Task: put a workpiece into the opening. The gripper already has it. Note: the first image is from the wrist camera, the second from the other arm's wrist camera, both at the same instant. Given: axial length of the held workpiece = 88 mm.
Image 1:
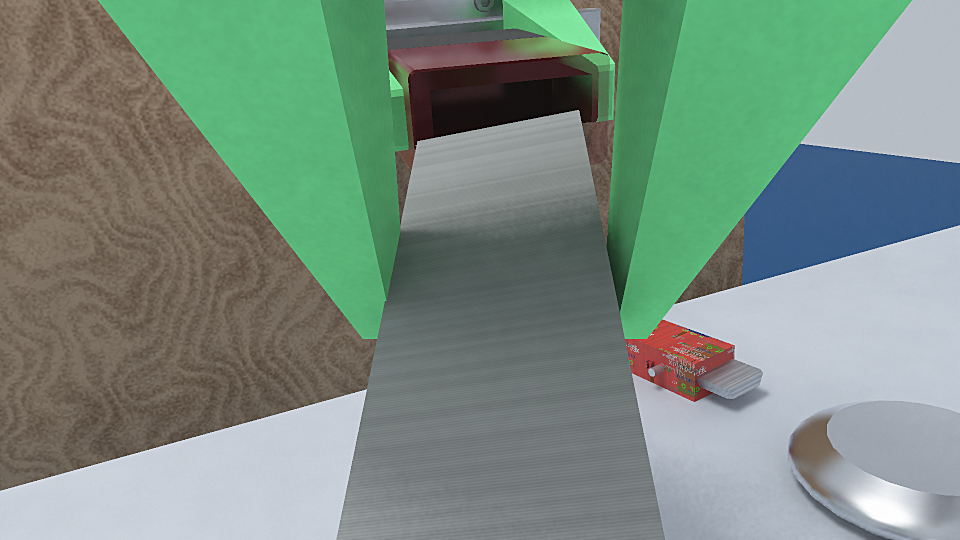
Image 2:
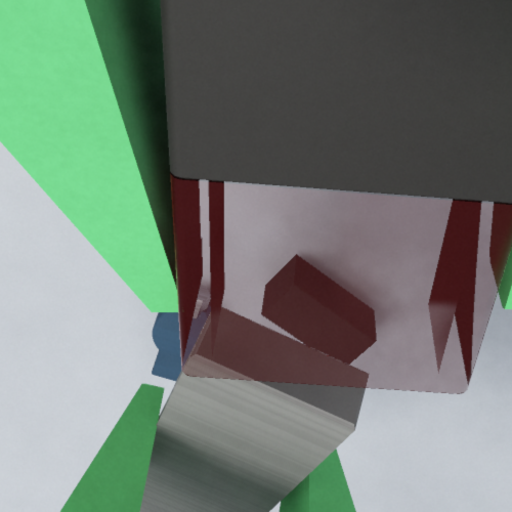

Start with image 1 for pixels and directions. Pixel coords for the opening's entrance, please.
[514, 120]
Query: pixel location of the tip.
[503, 151]
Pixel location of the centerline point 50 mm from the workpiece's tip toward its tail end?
[503, 368]
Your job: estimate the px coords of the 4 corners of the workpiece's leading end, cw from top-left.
[422, 142], [575, 112], [582, 161], [436, 188]
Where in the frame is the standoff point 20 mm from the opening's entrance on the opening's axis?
[554, 146]
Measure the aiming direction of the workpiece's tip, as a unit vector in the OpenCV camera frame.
[0.02, -0.62, 0.79]
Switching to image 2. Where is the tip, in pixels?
[284, 364]
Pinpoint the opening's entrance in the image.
[326, 330]
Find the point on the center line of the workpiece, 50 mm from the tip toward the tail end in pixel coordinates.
[205, 473]
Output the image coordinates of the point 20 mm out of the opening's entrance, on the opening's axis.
[315, 420]
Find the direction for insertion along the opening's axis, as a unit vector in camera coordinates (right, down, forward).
[0.08, -0.79, -0.61]
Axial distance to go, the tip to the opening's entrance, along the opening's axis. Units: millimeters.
10.4 mm
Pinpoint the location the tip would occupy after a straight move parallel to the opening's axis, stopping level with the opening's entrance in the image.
[288, 314]
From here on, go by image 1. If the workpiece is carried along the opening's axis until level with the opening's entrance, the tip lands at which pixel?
[486, 137]
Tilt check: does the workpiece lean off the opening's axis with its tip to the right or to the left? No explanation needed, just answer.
right
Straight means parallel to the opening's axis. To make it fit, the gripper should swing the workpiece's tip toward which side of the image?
Left
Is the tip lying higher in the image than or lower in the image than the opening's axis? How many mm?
lower, 2.8 mm
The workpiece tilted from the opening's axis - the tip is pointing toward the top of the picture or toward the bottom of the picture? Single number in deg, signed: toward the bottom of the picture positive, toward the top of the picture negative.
-14
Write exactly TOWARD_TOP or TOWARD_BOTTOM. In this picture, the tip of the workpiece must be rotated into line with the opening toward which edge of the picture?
TOWARD_BOTTOM
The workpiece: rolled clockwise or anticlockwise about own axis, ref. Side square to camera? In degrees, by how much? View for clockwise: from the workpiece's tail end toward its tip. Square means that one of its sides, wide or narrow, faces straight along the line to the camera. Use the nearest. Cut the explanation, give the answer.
anticlockwise, 11 degrees
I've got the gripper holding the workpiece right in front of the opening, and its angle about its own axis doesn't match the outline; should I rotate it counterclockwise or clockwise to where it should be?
Rotate it 11° clockwise.
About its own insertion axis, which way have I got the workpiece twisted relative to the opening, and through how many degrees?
Counterclockwise, through 11 degrees.
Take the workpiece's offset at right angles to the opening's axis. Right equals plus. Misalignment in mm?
-5.3 mm
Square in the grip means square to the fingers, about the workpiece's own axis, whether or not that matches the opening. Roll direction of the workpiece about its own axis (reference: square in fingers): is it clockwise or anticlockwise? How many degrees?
anticlockwise, 11 degrees
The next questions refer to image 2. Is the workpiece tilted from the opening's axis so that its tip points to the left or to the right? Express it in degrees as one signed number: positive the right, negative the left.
17
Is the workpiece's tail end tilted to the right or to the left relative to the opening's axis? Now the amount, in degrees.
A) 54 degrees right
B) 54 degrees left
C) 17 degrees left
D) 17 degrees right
C
